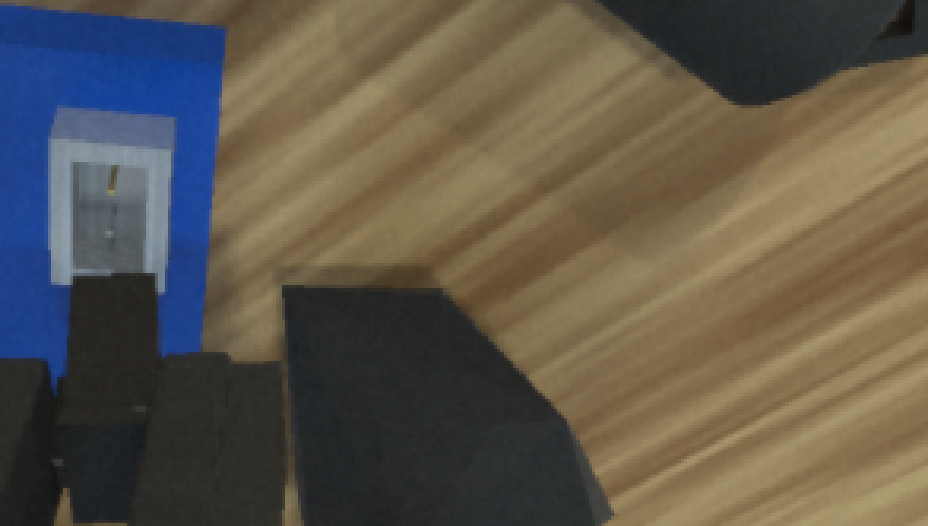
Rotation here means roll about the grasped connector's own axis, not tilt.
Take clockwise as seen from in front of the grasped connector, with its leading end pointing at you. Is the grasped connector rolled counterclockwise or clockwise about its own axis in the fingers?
counterclockwise

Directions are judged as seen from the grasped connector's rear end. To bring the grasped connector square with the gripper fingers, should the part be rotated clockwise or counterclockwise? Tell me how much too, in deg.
counterclockwise, 6°

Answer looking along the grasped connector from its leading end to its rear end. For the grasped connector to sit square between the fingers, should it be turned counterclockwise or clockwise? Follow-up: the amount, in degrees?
clockwise, 6°
